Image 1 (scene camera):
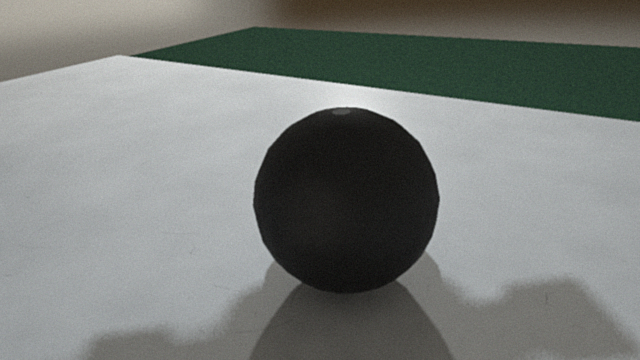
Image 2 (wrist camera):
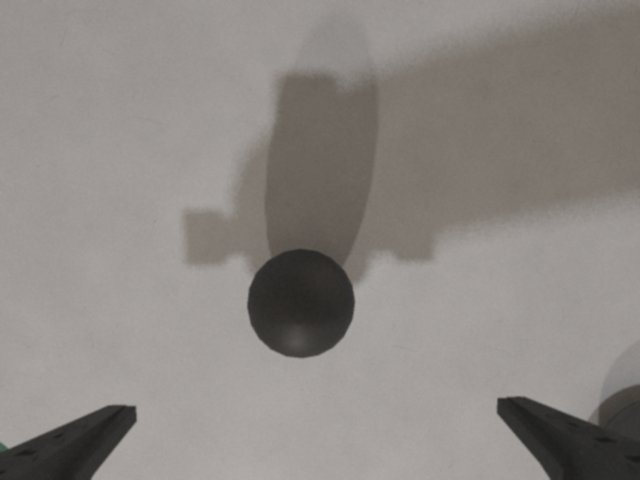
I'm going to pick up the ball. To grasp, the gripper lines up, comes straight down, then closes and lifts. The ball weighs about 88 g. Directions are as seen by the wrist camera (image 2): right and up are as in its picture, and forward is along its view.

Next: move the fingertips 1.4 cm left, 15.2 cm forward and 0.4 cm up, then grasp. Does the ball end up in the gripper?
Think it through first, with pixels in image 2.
Open fingertips: (230, 296) and (362, 294)
Their height above the table: 2.1 cm
Way in: clear.
The fingers overlap it by 4.5 cm from their tips.
Width at the pads: 6.5 cm
Once gripped, the pads press on it head-on.
Weight: about 88 g
Center of mass: (301, 302), 0.1 cm horizontally from the middle of where it's gripped
The pads can hold that.
Answer: Yes

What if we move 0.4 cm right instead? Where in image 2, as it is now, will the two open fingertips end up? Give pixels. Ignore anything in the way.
(152, 412) and (510, 404)

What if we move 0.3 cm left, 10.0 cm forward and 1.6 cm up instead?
(228, 290) and (396, 287)
